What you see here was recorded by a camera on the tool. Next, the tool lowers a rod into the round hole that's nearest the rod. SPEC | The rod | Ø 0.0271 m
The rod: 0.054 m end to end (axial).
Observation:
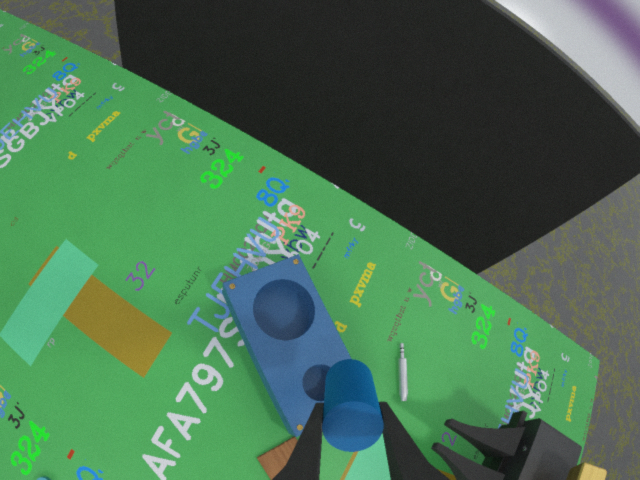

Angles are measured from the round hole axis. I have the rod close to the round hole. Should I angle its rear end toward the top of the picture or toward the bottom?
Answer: Top
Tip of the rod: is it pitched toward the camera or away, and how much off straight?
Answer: Away, 22°
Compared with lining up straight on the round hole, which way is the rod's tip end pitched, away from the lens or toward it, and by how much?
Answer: Away from the lens, 22°
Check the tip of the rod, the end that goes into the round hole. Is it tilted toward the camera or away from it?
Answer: Away from it
